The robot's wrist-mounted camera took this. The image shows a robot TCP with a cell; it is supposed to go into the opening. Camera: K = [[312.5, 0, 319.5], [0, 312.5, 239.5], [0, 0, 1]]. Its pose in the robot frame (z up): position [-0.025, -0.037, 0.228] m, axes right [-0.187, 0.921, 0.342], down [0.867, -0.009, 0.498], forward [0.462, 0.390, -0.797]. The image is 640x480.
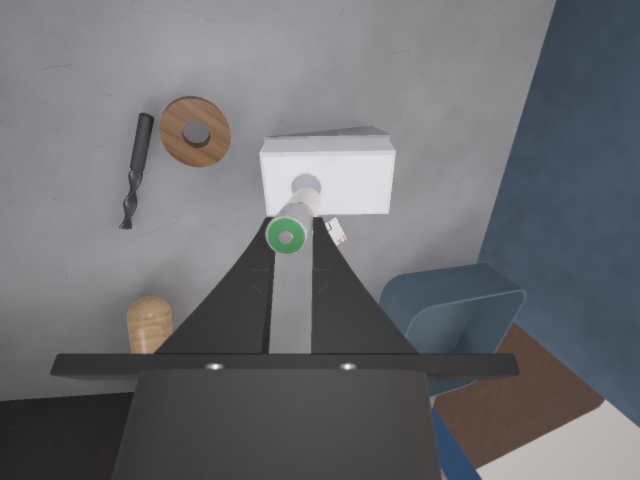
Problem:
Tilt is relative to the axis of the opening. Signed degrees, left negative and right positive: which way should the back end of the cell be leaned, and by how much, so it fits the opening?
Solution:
+7°

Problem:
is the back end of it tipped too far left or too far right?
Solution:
left

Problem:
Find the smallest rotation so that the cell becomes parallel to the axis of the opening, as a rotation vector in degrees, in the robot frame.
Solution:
[-8, 10, 4]

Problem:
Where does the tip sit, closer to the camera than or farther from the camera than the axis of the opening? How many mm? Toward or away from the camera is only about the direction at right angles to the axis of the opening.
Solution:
2 mm closer

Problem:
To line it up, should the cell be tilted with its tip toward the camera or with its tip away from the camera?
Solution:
Tilt it 11° with its tip toward the camera.

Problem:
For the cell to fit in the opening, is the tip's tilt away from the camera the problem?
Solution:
Yes

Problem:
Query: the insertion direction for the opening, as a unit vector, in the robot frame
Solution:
[-0.07, 0.33, -0.94]

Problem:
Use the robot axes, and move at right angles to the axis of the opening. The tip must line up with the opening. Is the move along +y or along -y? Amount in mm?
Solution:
1 mm -y

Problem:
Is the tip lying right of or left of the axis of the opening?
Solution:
Right

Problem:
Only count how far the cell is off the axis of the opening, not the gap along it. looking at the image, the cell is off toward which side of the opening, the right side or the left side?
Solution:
the right side

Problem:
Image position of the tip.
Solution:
[306, 201]

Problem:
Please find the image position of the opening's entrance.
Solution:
[305, 189]

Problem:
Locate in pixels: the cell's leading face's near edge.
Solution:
[308, 187]

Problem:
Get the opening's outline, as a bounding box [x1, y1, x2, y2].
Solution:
[290, 174, 320, 202]

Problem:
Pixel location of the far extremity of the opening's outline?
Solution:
[304, 202]

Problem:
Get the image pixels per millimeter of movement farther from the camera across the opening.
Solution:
1.7

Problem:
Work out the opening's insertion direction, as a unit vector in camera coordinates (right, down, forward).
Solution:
[0.00, -0.54, 0.84]

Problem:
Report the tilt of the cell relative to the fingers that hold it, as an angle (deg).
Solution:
40

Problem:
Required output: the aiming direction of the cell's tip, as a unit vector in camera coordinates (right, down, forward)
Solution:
[0.10, -0.35, 0.93]

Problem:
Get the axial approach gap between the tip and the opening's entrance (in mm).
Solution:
20

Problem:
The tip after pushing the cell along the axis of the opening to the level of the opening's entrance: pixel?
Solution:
[308, 185]

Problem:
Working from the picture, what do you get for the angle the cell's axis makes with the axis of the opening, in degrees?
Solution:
13
